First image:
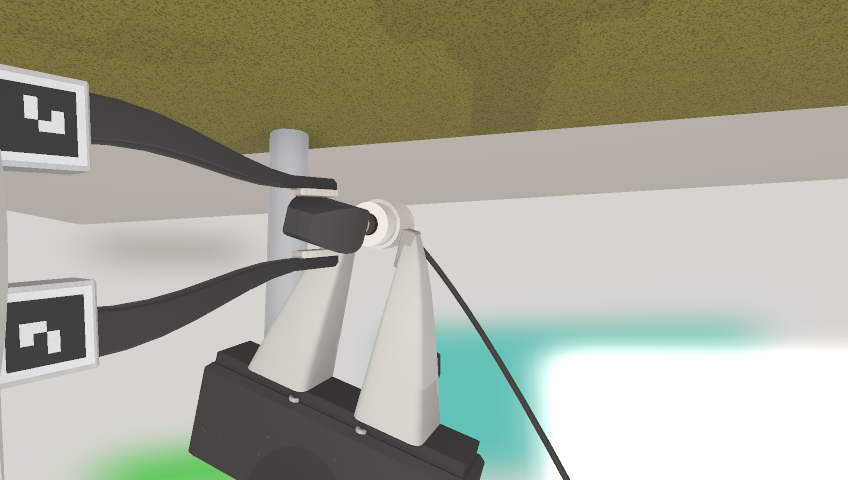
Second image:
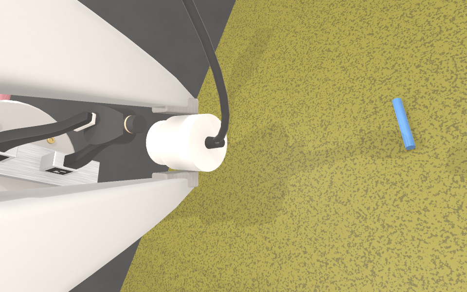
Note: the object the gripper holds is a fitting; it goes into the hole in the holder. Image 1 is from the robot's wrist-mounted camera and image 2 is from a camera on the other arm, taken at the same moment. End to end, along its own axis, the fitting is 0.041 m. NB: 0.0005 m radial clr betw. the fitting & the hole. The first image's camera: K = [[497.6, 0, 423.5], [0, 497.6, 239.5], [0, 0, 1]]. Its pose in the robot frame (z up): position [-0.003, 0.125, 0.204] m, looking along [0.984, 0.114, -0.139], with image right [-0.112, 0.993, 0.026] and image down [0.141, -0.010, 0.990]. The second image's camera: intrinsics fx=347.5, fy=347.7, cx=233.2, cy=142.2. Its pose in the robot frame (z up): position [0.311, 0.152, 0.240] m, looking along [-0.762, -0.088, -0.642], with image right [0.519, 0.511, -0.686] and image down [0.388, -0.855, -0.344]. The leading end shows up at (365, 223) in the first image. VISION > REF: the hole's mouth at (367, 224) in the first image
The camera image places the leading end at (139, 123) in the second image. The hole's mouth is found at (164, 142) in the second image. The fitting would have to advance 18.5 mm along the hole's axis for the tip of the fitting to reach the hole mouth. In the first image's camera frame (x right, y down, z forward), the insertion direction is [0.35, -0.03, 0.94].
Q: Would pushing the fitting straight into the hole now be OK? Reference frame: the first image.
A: No. Move the fitting 8 mm further from the camera. Then guide it straight in.
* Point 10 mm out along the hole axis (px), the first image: (355, 224)
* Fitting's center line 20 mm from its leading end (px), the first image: (336, 223)
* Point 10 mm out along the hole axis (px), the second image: (148, 142)
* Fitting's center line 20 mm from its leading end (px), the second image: (113, 125)
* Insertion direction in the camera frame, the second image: [0.79, 0.00, -0.61]
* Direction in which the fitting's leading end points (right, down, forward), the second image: [0.79, 0.00, -0.62]
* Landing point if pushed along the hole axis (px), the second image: (168, 122)
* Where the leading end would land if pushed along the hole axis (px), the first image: (387, 224)
